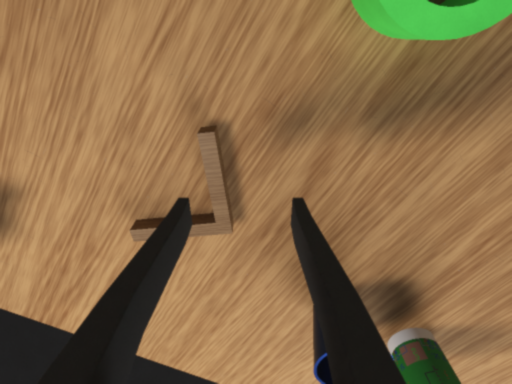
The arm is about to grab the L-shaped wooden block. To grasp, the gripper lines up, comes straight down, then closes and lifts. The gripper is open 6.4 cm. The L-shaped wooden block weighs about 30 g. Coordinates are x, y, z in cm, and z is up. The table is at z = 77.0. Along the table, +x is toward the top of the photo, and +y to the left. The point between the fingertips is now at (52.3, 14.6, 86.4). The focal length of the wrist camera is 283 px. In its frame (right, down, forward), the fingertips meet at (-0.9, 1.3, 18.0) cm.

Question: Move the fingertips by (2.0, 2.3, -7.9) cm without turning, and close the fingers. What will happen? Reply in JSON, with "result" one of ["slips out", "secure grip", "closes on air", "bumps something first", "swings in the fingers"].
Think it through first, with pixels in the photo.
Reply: Open fingertips: (179, 141) and (255, 141)
Their height above the table: 1.5 cm
Way in: clear.
The fingers overlap it by 0.4 cm from their tips.
Width at the pads: 1.4 cm
Once gripped, the pads press on it head-on.
Weight: about 30 g
Center of mass: (197, 204), 6.8 cm horizontally from the middle of where it's gripped
The pads can hold that.
Answer: {"result": "secure grip"}
